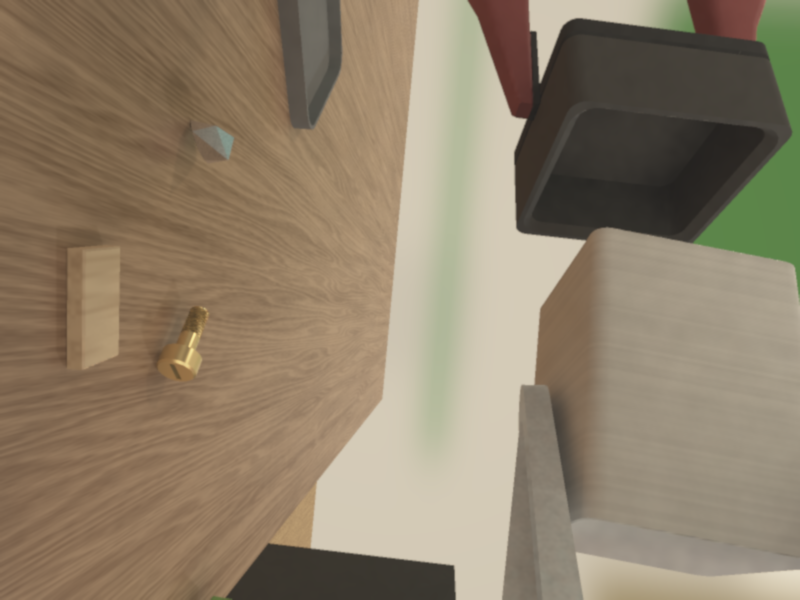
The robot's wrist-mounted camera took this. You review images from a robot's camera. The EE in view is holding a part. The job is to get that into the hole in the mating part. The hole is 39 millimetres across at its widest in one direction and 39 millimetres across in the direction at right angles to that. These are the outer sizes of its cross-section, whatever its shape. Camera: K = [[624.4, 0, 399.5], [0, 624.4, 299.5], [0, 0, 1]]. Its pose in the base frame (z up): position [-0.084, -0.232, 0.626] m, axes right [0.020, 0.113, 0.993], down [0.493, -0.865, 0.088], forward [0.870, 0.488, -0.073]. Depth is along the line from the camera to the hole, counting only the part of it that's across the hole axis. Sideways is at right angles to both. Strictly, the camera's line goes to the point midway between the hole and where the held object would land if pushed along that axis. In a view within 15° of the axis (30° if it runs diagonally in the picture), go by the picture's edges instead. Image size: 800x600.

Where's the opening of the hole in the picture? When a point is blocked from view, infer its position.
(637, 186)
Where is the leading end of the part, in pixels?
(652, 291)
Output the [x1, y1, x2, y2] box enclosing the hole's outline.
[528, 113, 774, 243]
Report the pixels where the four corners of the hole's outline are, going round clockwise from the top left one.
(583, 113), (774, 136), (679, 243), (528, 226)
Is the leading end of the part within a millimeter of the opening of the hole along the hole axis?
no
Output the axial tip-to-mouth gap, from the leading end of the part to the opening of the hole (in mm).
26 mm
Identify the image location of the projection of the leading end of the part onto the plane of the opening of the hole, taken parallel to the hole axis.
(637, 193)
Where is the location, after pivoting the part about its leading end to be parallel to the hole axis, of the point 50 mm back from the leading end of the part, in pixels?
(689, 545)
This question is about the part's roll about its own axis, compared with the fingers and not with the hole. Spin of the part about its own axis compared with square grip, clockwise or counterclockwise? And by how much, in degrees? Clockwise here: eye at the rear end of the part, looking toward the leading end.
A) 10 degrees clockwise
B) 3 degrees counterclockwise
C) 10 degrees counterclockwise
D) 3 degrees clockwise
A
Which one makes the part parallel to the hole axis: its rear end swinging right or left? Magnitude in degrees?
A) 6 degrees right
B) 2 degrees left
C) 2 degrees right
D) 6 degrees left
A
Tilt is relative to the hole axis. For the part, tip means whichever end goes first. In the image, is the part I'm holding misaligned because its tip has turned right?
Yes
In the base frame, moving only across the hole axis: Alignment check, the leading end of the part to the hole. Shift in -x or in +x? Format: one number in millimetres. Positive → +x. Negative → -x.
-2
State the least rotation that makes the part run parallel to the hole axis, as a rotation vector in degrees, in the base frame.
[-6, 0, -1]
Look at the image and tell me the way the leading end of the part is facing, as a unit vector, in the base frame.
[-0.04, 1.00, 0.06]
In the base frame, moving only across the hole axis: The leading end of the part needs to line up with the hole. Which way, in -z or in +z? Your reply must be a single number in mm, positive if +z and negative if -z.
-1
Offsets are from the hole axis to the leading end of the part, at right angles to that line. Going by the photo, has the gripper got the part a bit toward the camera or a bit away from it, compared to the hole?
A bit away from the camera, 3 mm.
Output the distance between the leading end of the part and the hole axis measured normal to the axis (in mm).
3 mm
